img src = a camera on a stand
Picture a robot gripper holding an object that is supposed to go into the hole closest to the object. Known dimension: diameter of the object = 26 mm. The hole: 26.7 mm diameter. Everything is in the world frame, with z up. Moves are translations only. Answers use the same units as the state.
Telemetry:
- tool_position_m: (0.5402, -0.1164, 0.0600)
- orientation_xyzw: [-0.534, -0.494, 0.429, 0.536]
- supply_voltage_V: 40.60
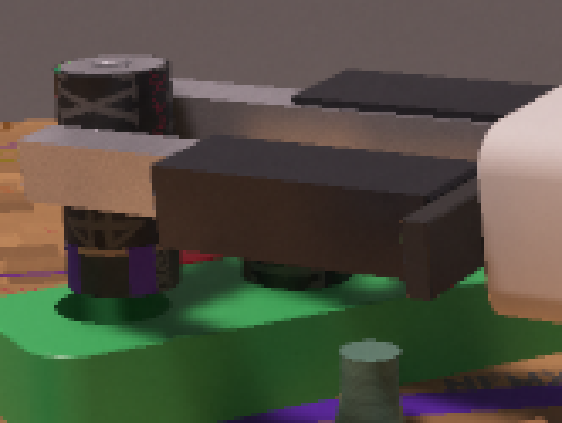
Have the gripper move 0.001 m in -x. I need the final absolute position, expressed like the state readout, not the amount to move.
(0.5392, -0.1164, 0.0600)
